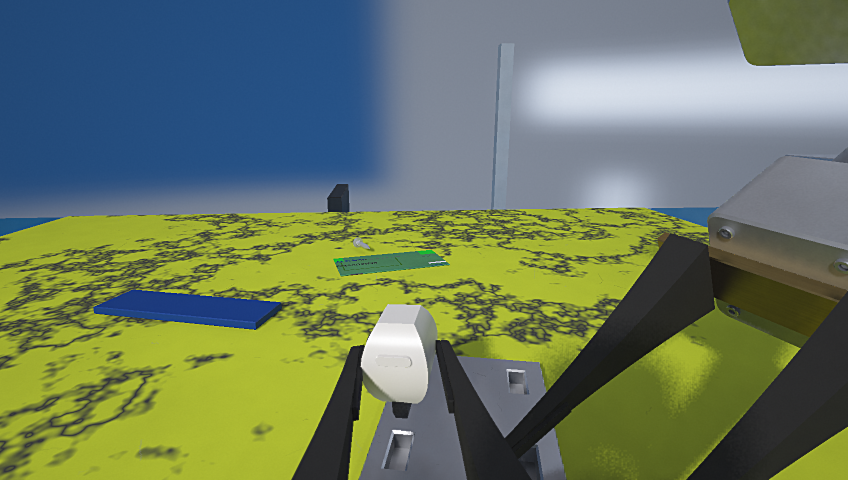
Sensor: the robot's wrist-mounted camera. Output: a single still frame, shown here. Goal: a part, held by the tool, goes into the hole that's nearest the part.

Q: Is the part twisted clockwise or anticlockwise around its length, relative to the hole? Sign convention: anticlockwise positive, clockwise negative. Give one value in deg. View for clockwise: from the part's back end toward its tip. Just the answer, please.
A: 0
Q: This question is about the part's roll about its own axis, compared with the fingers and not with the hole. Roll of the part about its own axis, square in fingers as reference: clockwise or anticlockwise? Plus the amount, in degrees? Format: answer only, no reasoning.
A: clockwise, 13 deg
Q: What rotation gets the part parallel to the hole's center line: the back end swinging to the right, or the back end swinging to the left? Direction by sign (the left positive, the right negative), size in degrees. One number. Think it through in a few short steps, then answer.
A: Tip at (404, 406)
30 mm back along its center line: (401, 334)
If it were straight, that would be at (404, 335)
The difference has a component of 3.1 px to the left
At about 2.76 px/mm, that's 3.1 / 2.76 = 1.1 mm
Its back end leans asin(1.1 / 30) = 2° that way, so its tip points to the right
So: -2
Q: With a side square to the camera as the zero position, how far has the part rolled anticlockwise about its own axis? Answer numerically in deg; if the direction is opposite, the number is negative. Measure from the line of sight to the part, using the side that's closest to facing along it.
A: -12
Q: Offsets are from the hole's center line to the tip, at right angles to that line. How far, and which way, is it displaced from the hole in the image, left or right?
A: 2.4 mm right
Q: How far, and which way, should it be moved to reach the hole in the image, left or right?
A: 2.4 mm left
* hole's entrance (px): (399, 449)
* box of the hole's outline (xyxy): [383, 431, 412, 469]
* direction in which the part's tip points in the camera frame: [0.04, 0.97, 0.25]
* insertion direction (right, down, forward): [0.00, 0.97, 0.25]
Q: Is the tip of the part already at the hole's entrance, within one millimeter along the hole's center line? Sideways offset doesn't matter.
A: no
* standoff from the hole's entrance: 18.3 mm
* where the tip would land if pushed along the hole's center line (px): (405, 447)
